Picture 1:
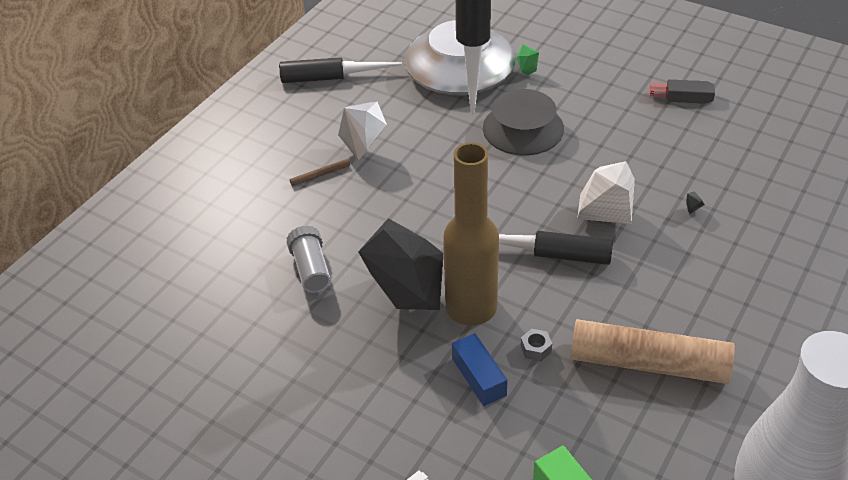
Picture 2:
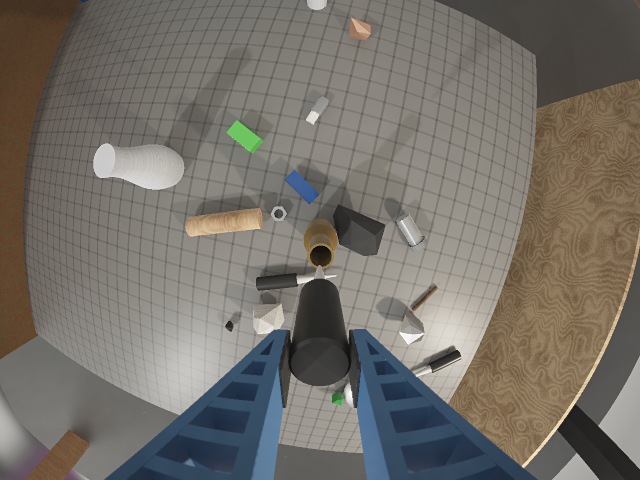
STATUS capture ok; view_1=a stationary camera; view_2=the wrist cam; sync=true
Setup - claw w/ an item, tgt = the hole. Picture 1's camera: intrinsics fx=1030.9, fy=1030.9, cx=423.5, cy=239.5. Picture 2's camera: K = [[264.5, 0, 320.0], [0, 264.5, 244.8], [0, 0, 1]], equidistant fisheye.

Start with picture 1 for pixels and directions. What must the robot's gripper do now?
It's lined up and straight, so slide it straight in.
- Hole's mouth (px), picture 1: (470, 153)
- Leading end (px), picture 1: (472, 113)
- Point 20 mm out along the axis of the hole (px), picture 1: (470, 129)
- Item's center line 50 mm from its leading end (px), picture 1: (473, 44)
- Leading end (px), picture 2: (319, 266)
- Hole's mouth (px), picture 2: (320, 256)
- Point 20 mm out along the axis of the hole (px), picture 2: (321, 262)
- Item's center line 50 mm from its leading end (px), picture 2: (319, 293)
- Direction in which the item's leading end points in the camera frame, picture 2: [0.00, -0.19, 0.98]
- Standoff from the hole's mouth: 3.27 cm
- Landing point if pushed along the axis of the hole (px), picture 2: (319, 256)
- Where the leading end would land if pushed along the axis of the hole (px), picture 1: (472, 153)
